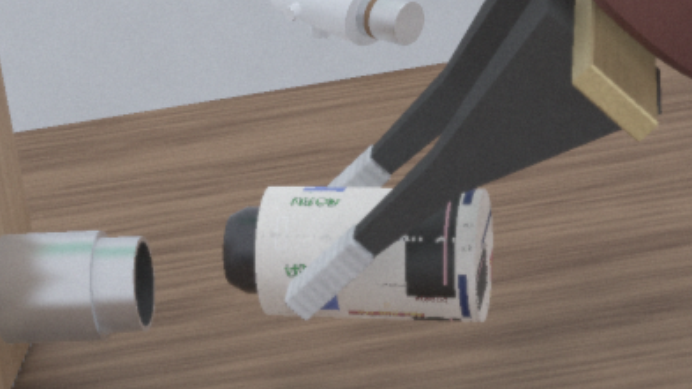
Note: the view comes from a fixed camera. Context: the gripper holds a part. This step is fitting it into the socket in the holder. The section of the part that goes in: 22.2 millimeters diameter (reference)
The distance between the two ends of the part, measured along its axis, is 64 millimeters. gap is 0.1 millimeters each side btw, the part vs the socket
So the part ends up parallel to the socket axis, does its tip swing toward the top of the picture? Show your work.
Tip at (231, 249)
50 mm back along its center line: (427, 254)
If it were straight, that would be at (429, 241)
The difference has a component of 13.1 px toward the bottom of the picture
At about 4.03 px/mm, that's 13.1 / 4.03 = 3.3 mm
Its tail end leans asin(3.3 / 50) = 4° that way, so its tip points toward the top of the picture
So: no
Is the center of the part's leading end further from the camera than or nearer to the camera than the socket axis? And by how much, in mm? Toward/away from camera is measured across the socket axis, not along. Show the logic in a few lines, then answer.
Tip at (231, 249), socket at (144, 283)
Gap along the axis ≈ 26.1 mm
Pushed straight in, it lands at (131, 253)
Its miss has a component of 11.4 px nearer to the camera
Scale that way ≈ 0.89 px/mm
Offset = 11.4 / 0.89 = 12.8 mm
So: nearer, 12.8 mm
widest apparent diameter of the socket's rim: 85 px
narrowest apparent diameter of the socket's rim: 19 px
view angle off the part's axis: 76 deg
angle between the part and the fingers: 43 deg
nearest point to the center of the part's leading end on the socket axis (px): (242, 280)
